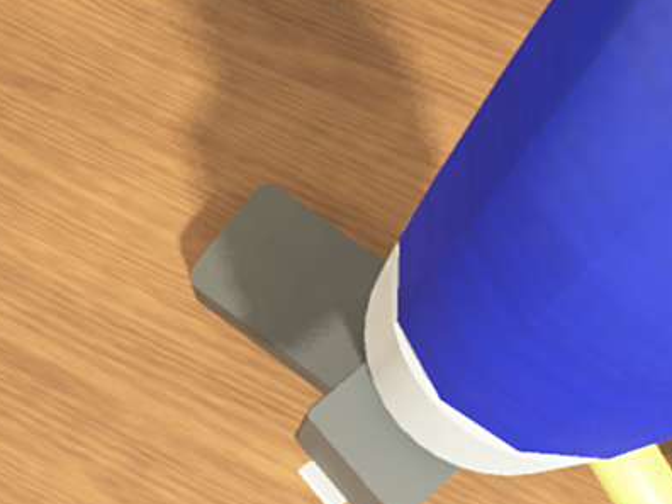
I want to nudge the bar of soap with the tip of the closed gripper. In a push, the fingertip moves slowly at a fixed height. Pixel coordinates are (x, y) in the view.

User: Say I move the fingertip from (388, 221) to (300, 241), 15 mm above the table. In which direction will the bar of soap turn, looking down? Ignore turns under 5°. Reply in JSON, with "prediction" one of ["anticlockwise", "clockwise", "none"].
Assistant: {"prediction": "anticlockwise"}
